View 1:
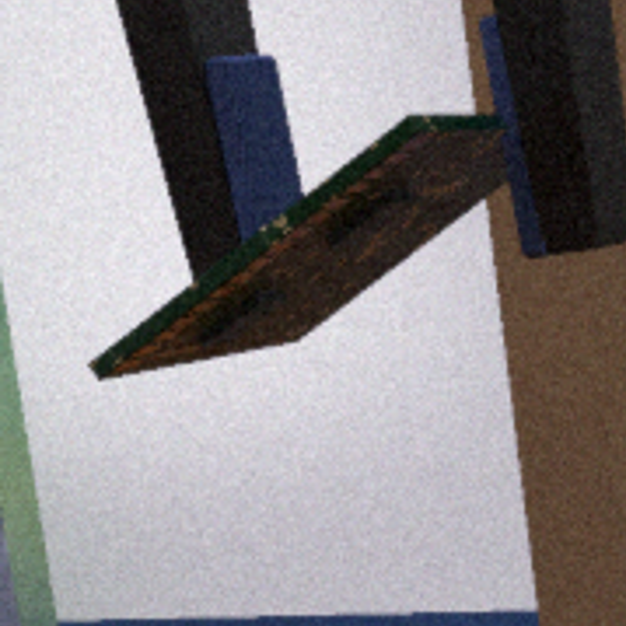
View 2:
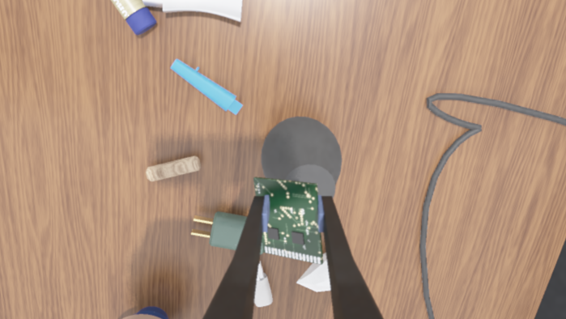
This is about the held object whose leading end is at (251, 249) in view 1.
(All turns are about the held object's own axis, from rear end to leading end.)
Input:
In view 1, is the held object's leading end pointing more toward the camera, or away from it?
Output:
Toward

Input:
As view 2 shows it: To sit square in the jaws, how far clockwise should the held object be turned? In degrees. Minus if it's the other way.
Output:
-28

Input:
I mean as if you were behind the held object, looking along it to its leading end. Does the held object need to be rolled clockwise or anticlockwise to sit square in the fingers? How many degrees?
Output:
Anticlockwise, 28 deg

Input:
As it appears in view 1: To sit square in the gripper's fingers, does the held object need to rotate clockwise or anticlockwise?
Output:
Clockwise
